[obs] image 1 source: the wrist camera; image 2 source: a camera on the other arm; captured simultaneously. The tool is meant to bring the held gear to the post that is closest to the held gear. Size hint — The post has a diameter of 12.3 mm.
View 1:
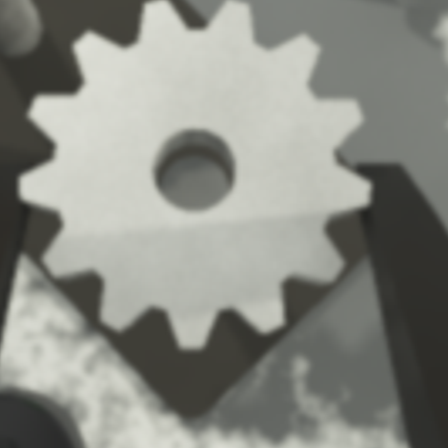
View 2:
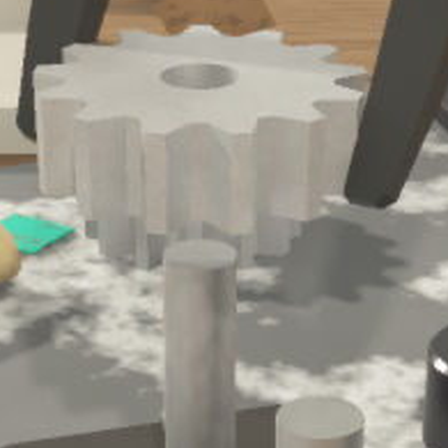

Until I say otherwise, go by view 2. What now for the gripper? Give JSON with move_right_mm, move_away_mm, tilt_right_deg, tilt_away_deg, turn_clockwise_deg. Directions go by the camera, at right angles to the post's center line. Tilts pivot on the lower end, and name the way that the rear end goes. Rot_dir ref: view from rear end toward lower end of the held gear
{"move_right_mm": 0.0, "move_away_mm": -0.1, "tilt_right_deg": 0, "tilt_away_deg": 0, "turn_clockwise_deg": 0}
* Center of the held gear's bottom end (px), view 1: [194, 182]
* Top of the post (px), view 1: [194, 191]
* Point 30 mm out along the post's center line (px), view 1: [194, 169]
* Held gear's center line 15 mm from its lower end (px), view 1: [194, 170]
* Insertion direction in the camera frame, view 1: [0.03, 0.09, 1.00]
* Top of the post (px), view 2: [199, 254]
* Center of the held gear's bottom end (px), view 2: [200, 170]
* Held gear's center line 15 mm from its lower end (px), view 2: [200, 80]
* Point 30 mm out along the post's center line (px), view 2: [199, 77]
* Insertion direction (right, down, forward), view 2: [0.00, 0.86, 0.52]
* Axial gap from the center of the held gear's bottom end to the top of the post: 1.46 cm
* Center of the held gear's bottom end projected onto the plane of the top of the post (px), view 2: [200, 254]
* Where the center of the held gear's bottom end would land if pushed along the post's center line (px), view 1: [194, 191]
